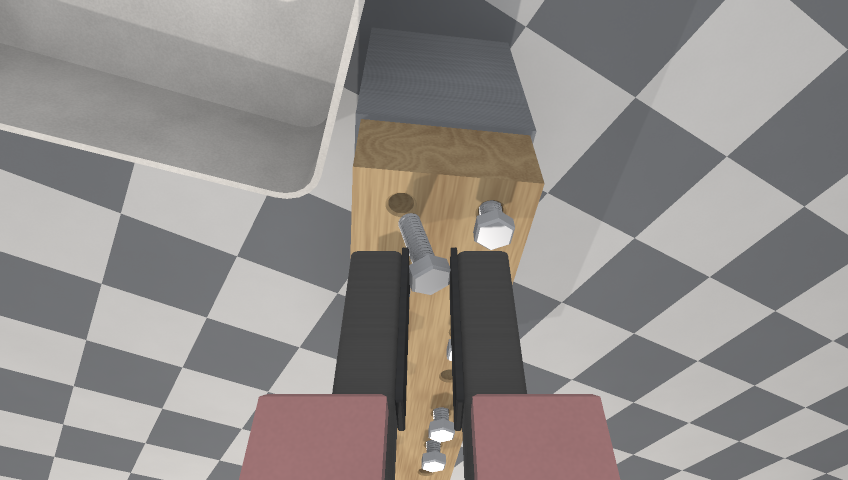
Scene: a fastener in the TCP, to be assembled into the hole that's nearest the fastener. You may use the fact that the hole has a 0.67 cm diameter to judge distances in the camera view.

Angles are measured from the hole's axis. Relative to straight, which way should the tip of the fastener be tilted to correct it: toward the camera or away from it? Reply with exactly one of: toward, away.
away
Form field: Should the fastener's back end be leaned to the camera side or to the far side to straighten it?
The back end should be leaned 3° to the camera side.
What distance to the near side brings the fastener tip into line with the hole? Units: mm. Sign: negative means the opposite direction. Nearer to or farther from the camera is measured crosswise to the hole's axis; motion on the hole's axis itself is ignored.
+5
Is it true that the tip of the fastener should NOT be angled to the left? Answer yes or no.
yes
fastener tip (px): x=408, y=221
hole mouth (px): x=401, y=204
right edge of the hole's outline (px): x=414, y=205
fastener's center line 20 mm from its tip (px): x=430, y=276
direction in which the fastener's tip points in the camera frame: [-0.28, -0.68, 0.68]
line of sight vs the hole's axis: 38°
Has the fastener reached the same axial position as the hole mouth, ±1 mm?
yes
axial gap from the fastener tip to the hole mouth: 1 mm
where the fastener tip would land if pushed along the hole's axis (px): x=408, y=218
